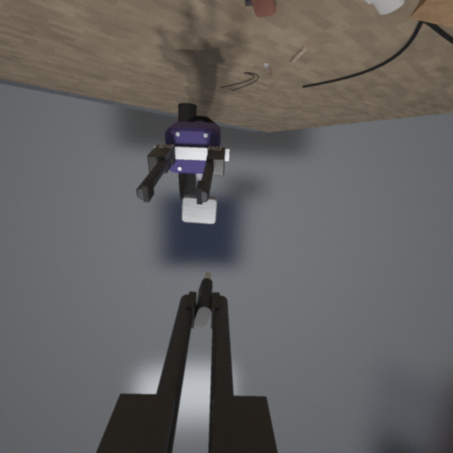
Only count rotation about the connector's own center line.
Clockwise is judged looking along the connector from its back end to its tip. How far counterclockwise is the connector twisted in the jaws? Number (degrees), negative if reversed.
-16
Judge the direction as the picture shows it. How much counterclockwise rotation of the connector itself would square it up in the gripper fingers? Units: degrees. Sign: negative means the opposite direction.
16
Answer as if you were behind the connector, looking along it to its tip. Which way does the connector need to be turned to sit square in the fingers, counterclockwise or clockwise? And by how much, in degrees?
counterclockwise, 16°
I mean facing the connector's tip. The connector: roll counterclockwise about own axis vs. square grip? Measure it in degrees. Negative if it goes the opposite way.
16
